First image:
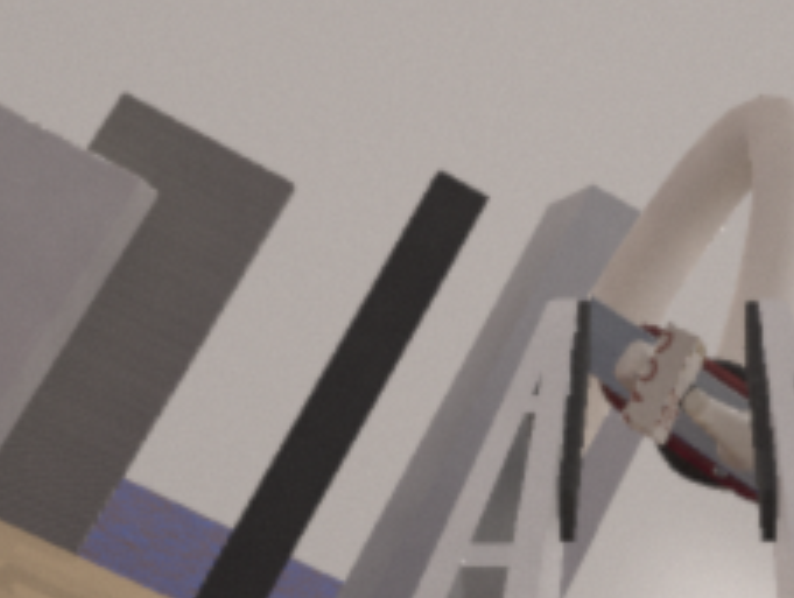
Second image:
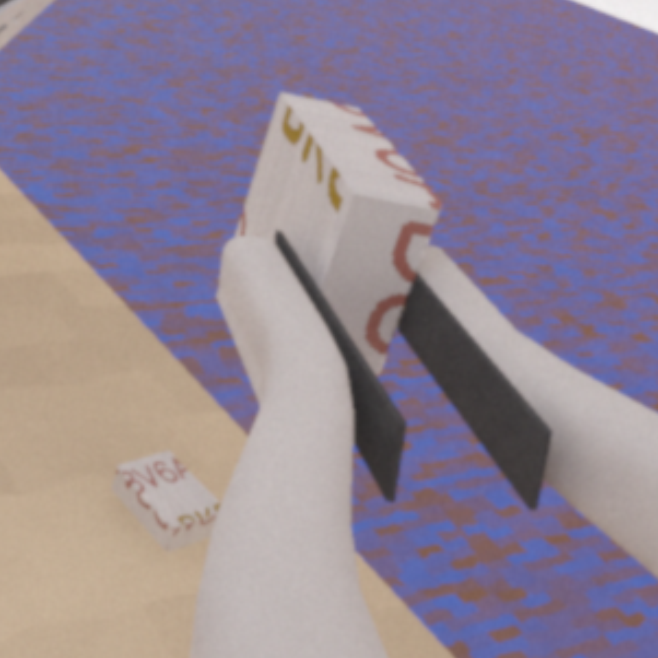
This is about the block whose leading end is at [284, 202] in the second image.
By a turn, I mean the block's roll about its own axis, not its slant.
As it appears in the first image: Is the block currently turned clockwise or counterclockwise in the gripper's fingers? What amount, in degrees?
9 deg counterclockwise

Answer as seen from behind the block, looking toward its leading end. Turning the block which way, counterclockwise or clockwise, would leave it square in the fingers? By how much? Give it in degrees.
9 deg counterclockwise

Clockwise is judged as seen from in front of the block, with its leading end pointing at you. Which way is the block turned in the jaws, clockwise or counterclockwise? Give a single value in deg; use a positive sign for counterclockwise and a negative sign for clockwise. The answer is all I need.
9
